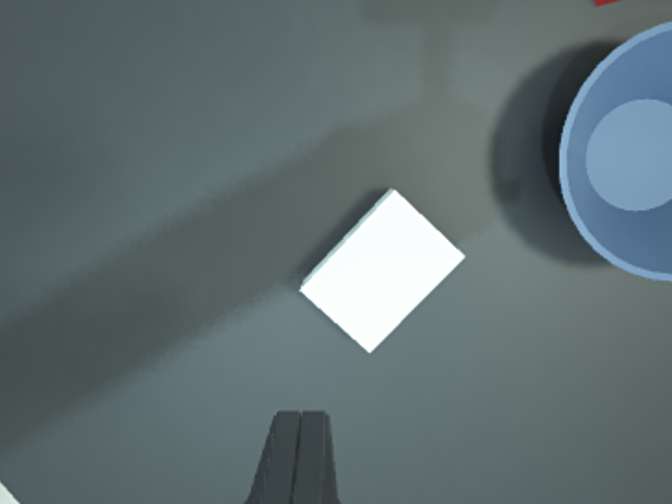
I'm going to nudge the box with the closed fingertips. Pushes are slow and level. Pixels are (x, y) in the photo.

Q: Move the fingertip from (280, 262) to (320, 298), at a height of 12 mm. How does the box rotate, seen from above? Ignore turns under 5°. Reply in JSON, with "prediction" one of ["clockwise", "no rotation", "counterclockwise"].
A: {"prediction": "counterclockwise"}
